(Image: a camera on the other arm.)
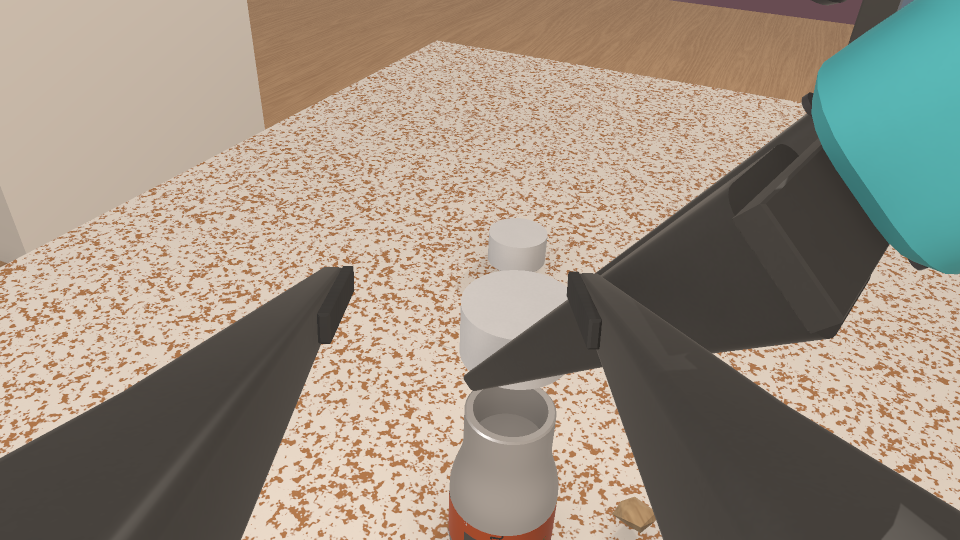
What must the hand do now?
It's lined up and straight, so guide it straight on.
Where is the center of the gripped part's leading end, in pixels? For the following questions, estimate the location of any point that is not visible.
(515,351)
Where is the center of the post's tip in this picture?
(510,408)
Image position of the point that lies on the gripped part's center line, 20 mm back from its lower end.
(519,303)
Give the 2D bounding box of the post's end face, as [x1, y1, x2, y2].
[466, 378, 554, 442]
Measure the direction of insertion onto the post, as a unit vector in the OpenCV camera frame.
[-0.04, 0.83, 0.55]
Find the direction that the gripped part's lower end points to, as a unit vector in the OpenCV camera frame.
[-0.04, 0.83, 0.55]
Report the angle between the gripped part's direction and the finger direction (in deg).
41°
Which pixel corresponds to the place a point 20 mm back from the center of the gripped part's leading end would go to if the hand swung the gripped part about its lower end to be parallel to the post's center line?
(519,303)
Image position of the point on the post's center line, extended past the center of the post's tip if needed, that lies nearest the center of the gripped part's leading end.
(515,351)
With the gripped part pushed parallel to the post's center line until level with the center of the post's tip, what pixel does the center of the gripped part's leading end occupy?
(510,408)
